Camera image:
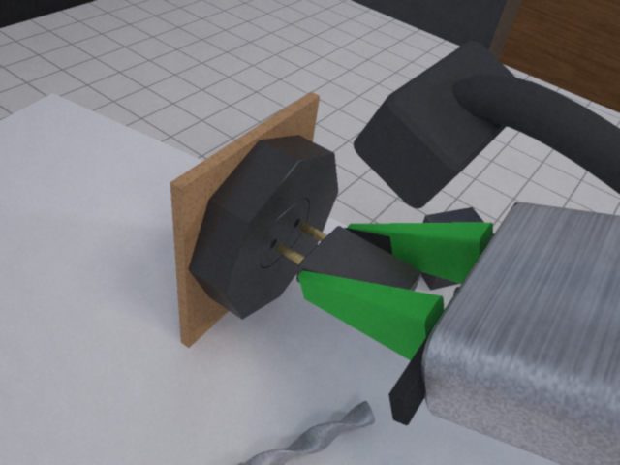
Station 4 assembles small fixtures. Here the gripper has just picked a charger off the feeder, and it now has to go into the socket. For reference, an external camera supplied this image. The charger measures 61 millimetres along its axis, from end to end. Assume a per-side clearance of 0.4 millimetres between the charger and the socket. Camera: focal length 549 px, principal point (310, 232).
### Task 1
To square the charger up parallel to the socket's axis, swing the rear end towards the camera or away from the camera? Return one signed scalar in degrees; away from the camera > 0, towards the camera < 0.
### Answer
0
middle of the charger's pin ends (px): (290, 235)
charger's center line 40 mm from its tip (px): (361, 277)
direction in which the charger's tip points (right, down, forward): [-0.82, -0.47, 0.33]
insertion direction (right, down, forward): [-0.82, -0.47, 0.33]
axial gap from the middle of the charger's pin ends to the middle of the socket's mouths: 3 mm
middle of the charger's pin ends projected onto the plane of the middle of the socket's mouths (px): (285, 233)
